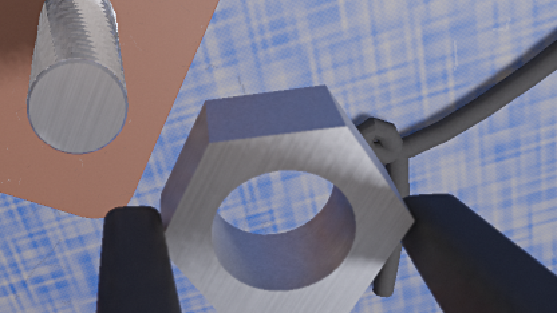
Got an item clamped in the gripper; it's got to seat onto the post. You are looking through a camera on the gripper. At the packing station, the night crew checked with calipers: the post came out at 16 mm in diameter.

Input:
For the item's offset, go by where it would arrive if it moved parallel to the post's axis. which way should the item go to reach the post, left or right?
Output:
left
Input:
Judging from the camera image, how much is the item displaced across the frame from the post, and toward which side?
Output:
24.0 mm toward the right
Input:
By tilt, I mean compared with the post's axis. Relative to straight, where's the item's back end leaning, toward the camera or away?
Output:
It's leaning toward the camera.
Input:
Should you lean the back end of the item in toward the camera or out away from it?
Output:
away
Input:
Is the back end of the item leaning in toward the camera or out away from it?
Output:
toward
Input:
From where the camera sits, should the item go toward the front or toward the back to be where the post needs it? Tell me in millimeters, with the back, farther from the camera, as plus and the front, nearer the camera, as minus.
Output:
-10.7 mm
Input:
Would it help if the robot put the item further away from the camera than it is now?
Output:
No
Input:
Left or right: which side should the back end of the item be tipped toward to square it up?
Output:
Right
